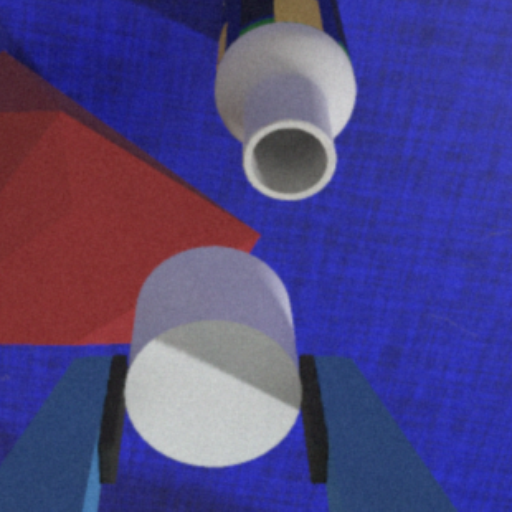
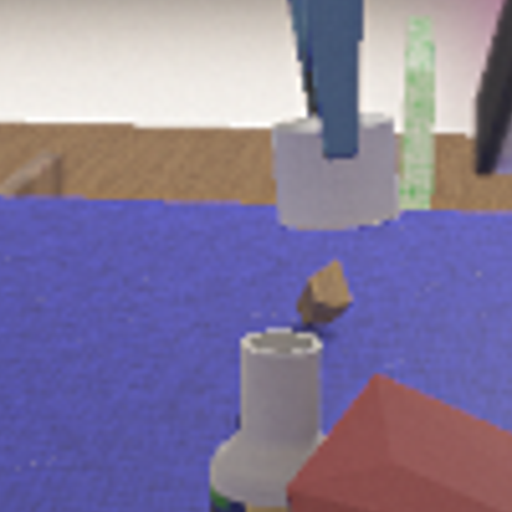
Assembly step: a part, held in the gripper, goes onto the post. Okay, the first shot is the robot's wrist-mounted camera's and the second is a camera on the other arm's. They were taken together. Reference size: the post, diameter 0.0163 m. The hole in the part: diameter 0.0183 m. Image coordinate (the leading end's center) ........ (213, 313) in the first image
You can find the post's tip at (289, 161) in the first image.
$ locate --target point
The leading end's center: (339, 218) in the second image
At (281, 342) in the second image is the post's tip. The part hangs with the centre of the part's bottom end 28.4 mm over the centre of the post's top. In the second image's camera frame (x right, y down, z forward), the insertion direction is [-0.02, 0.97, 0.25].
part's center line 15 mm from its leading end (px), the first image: (213, 378)
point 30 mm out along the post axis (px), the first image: (295, 267)
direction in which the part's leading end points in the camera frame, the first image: [0.00, -0.32, 0.95]
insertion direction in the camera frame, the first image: [0.05, -0.41, 0.91]
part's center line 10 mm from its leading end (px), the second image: (336, 166)
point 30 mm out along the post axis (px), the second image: (283, 196)
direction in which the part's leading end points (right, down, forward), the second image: [0.08, 0.98, 0.21]
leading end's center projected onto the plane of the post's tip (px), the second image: (336, 360)
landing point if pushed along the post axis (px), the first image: (220, 208)

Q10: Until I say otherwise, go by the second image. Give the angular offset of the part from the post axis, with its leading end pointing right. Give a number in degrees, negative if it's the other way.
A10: 5.6

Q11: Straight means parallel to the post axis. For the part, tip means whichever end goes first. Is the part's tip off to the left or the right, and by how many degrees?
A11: The right, 5.6°

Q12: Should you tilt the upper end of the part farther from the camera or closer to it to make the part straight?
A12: closer

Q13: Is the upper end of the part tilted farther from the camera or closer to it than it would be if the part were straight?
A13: farther

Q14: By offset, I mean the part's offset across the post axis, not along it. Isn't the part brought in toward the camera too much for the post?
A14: Yes

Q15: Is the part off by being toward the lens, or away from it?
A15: Toward the lens, 11 mm.

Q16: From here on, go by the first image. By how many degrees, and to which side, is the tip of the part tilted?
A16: 2.7° to the left

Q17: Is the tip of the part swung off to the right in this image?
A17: No.

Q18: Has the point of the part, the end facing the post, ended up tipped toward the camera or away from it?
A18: Away from it

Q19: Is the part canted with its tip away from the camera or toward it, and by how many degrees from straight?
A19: Tip away from the camera, 5.3°
